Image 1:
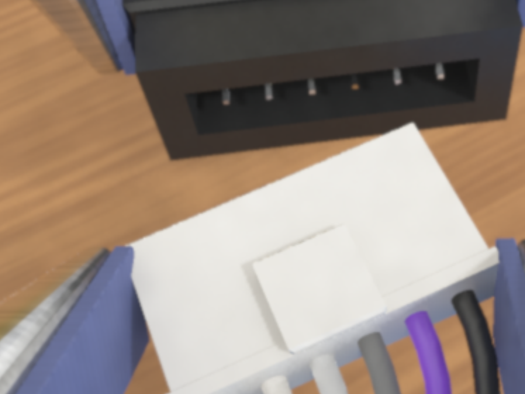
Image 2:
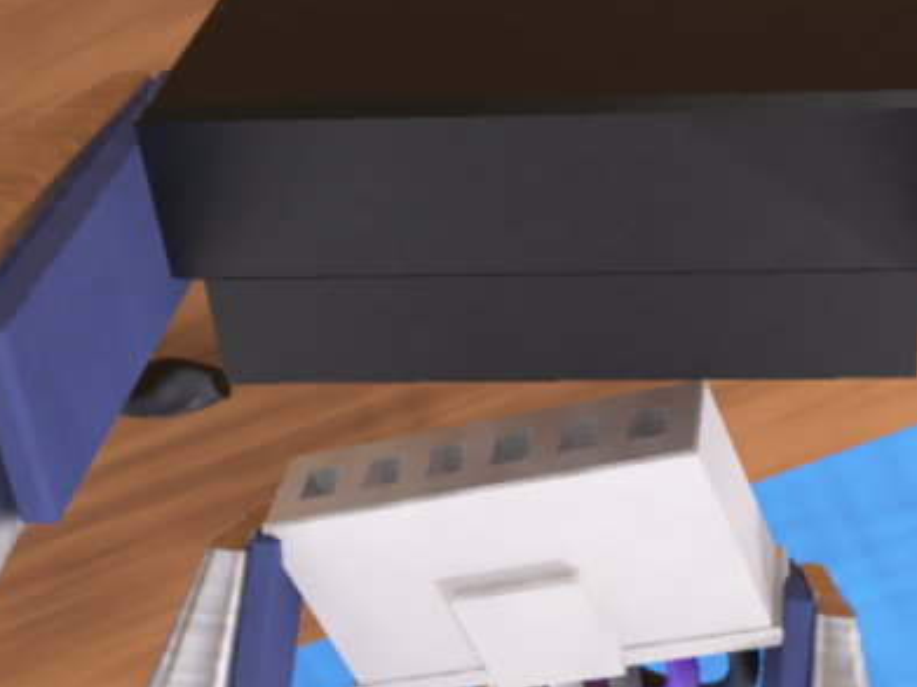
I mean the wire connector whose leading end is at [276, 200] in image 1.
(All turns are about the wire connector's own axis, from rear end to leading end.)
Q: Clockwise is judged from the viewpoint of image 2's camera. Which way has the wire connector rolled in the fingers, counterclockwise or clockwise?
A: clockwise
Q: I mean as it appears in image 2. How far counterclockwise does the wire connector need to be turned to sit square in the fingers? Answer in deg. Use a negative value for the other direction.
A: 3
